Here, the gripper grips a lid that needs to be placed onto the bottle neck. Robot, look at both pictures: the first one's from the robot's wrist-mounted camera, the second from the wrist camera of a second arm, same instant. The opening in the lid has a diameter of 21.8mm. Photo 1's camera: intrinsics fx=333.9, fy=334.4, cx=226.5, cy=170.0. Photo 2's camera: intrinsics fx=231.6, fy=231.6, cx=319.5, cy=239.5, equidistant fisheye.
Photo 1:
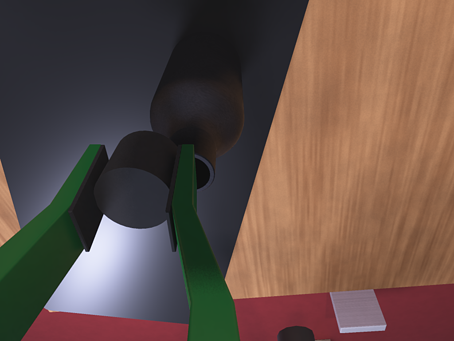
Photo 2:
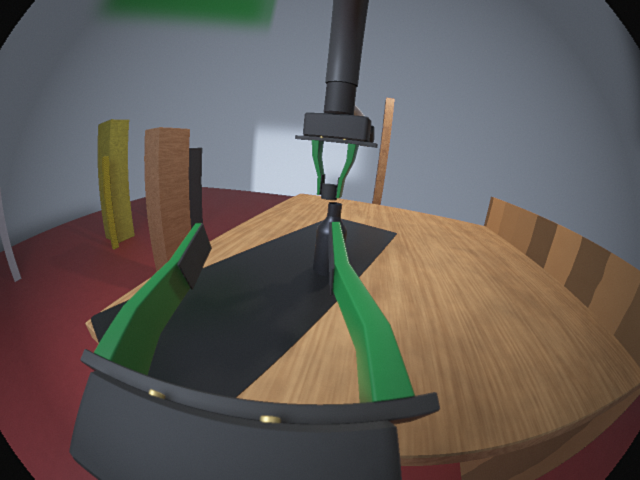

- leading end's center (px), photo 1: [149, 160]
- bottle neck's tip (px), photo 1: [188, 174]
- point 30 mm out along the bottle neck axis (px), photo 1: [179, 231]
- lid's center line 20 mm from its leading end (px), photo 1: [136, 194]
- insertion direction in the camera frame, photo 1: [0.01, -0.61, 0.79]
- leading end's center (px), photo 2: [328, 199]
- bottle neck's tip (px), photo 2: [335, 203]
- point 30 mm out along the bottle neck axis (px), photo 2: [337, 183]
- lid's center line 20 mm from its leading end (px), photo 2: [330, 186]
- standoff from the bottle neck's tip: 3.0 mm
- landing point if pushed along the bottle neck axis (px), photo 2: [328, 200]
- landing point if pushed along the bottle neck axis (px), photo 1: [151, 155]
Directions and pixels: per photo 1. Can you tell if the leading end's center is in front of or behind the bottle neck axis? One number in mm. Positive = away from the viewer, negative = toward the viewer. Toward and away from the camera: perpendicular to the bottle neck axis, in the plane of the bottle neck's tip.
-4.7
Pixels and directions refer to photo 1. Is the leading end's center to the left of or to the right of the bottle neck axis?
left
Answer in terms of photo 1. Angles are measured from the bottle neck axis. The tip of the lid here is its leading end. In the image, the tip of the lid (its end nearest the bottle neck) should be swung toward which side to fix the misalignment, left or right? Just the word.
left
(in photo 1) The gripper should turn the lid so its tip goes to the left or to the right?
So the tip goes to the left.
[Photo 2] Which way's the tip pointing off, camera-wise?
Toward the camera.
